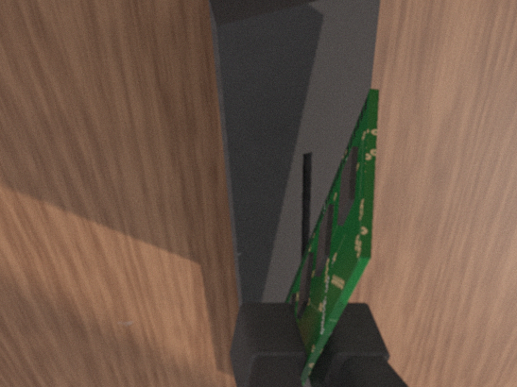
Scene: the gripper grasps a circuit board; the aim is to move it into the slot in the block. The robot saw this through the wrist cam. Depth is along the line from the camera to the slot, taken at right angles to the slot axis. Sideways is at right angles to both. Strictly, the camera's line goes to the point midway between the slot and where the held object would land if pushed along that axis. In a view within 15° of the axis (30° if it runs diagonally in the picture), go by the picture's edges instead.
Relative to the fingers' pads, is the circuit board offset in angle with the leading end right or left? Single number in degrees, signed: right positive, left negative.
14

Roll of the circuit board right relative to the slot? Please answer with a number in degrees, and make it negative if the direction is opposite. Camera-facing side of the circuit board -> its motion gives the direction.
14

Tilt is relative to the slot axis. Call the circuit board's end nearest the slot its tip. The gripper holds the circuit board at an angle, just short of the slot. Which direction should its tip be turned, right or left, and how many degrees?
Left, 16 degrees

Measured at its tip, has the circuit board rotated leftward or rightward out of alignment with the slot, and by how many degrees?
Rightward, 16°

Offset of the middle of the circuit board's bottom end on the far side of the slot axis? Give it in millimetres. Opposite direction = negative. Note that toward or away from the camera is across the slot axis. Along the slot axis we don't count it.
-19.9

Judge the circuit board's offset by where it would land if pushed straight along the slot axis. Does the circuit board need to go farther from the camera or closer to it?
Farther from the camera, by 19.9 mm.

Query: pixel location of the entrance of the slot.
(304, 278)

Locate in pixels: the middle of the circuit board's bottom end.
(312, 241)

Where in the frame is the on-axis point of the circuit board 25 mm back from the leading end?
(302, 329)

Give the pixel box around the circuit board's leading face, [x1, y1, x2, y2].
[271, 96, 375, 336]

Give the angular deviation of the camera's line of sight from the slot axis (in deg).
51°

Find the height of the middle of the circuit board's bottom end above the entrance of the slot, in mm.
6.7 mm

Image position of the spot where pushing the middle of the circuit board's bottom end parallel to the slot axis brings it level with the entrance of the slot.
(305, 221)

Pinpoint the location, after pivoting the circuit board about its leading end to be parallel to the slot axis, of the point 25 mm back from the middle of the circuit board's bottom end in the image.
(339, 327)
